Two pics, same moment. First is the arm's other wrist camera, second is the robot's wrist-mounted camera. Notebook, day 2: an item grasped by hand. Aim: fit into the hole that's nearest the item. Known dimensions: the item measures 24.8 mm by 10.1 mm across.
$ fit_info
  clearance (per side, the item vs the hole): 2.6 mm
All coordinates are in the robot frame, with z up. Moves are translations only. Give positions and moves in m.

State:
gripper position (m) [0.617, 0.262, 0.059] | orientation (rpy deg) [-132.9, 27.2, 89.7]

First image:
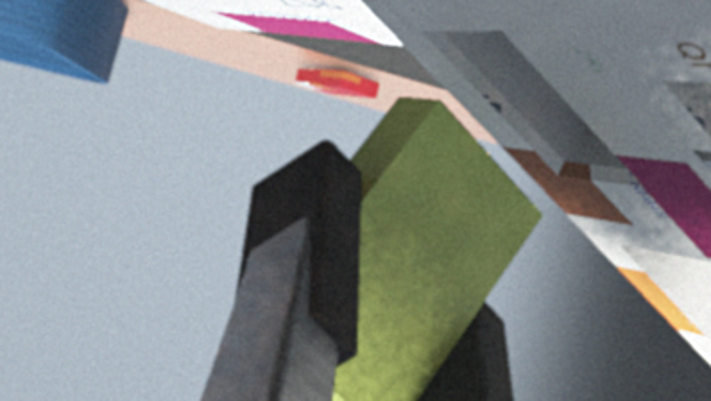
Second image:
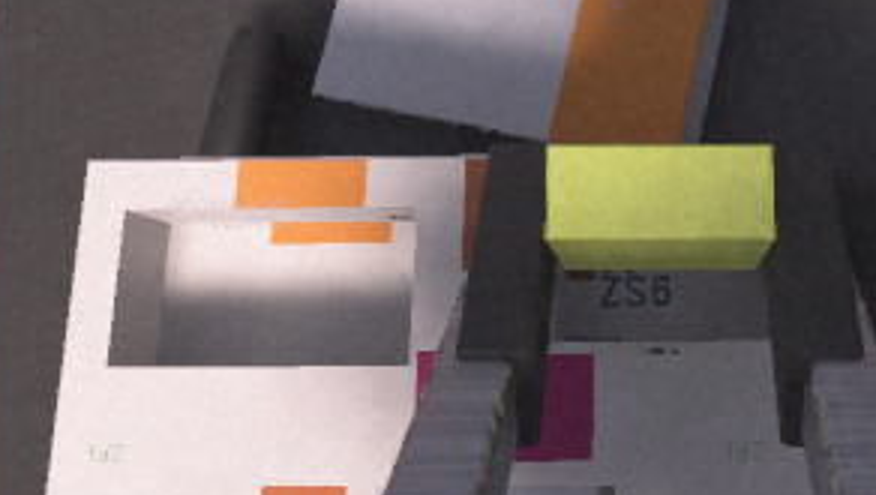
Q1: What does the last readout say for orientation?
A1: [-132.9, 27.2, 89.7]
